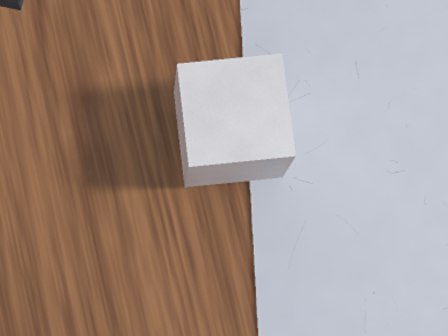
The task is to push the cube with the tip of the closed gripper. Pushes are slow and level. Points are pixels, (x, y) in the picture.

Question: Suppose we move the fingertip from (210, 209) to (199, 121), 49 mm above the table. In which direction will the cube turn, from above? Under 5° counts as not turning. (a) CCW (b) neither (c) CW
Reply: c
